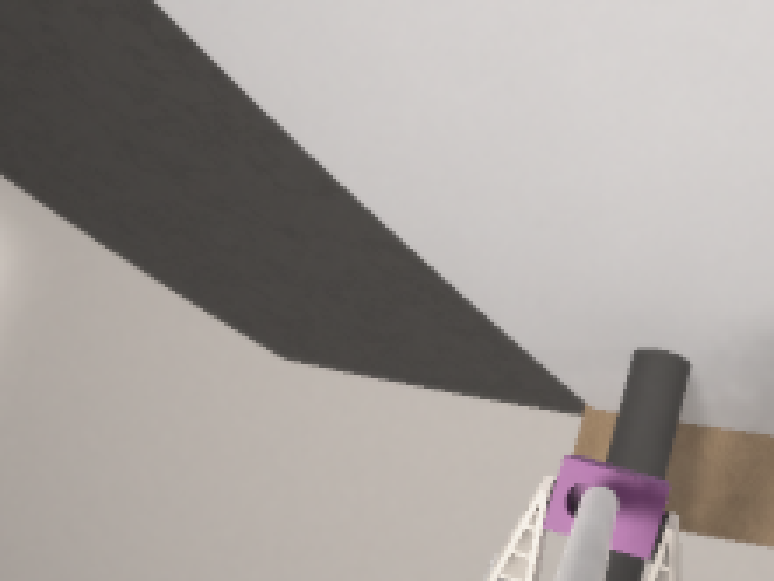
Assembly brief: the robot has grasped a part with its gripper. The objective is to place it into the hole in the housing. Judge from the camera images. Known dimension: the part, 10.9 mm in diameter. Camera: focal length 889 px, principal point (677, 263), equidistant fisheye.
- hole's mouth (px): (584, 501)
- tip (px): (599, 503)
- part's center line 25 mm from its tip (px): (593, 528)
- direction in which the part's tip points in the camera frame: [-0.02, 0.00, 1.00]
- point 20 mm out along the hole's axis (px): (578, 506)
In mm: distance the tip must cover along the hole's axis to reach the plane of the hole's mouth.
Unclear from nearly end-on: roughly 7 to 36 mm. A side view would settle it.
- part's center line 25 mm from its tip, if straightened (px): (593, 509)
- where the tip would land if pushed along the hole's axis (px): (602, 501)
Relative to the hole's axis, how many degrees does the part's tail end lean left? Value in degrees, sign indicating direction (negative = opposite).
0
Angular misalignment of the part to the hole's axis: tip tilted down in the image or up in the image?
up
